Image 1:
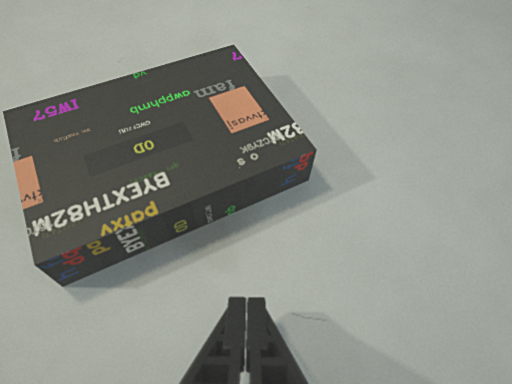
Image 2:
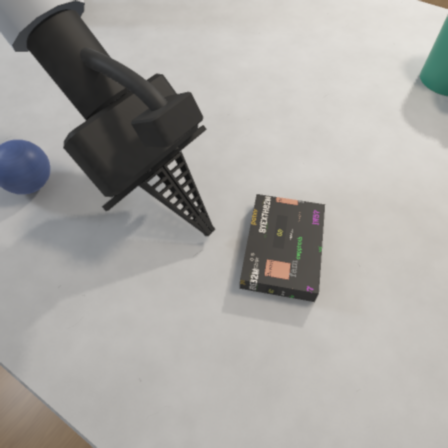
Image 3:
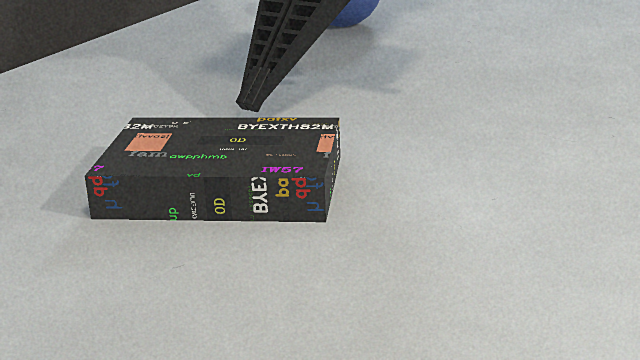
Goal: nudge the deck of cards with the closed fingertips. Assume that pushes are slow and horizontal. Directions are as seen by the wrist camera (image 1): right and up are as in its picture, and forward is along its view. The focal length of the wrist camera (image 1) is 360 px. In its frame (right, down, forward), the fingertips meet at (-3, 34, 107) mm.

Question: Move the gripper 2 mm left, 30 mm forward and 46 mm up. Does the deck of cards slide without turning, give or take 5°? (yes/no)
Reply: no
